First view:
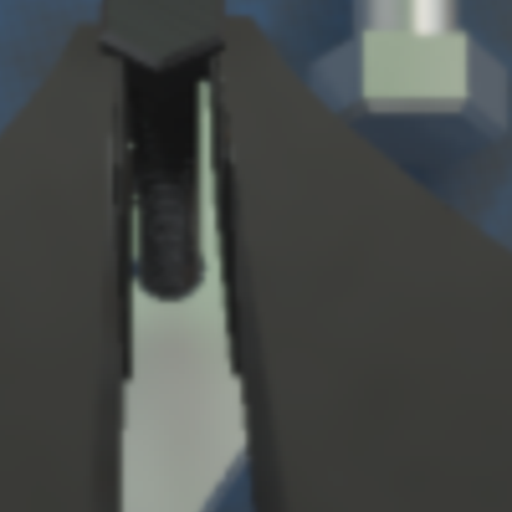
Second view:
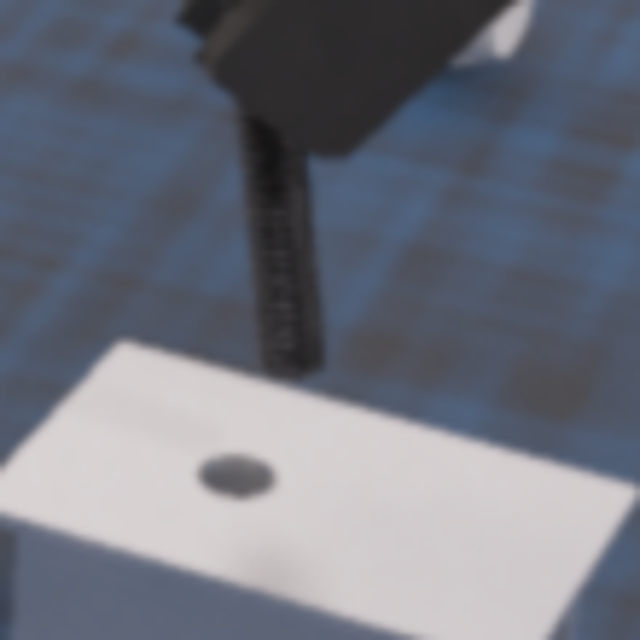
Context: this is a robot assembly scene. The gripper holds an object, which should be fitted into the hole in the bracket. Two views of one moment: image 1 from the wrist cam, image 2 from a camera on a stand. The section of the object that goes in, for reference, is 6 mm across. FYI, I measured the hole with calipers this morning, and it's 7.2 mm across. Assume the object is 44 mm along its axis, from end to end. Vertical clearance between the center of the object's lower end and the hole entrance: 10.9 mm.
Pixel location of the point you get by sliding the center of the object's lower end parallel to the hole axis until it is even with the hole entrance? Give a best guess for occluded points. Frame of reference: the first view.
[172, 308]

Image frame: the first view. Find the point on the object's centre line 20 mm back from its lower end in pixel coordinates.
[167, 166]

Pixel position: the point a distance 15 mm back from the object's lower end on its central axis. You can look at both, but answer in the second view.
[279, 215]

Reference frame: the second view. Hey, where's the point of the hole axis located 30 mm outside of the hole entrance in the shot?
[261, 173]

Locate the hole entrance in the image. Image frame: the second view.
[237, 476]

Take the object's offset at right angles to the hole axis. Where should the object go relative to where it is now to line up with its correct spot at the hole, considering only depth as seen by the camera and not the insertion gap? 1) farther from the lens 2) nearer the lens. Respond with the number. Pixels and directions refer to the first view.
1

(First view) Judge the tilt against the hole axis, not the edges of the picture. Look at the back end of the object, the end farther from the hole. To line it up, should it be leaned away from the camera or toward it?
Toward it

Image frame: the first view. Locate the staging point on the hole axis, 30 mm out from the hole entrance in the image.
[163, 156]

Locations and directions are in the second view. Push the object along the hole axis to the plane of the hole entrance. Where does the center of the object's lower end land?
[284, 473]

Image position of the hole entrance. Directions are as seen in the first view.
[169, 267]

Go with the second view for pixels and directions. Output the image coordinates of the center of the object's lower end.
[293, 365]

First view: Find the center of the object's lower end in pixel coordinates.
[170, 273]

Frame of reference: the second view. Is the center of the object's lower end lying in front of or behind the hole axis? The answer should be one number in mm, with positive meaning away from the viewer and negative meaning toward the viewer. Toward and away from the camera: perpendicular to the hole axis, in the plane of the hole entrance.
1.2

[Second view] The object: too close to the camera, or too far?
Too far
